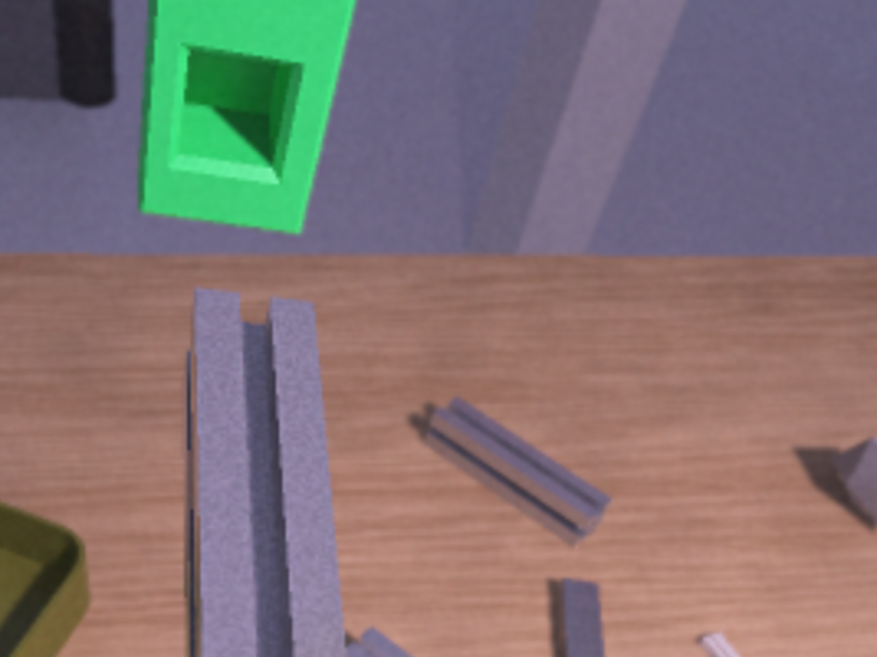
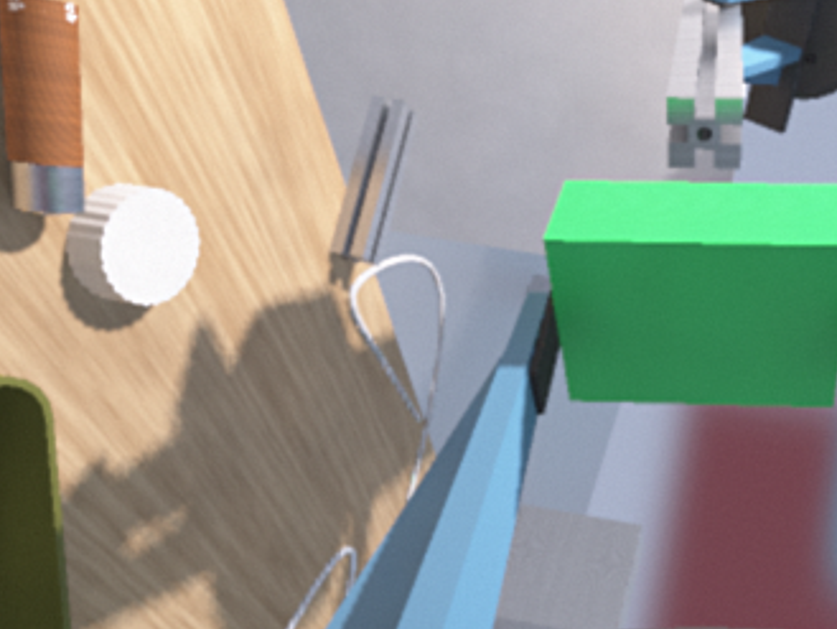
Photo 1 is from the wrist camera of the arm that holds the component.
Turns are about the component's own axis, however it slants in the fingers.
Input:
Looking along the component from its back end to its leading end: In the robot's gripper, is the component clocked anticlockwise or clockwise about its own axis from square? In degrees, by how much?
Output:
Clockwise, 11 deg

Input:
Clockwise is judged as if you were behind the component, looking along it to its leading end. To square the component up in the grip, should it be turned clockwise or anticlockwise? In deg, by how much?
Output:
Anticlockwise, 11 deg

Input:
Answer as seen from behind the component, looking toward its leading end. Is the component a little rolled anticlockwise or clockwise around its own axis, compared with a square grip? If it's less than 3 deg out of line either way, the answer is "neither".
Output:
Clockwise
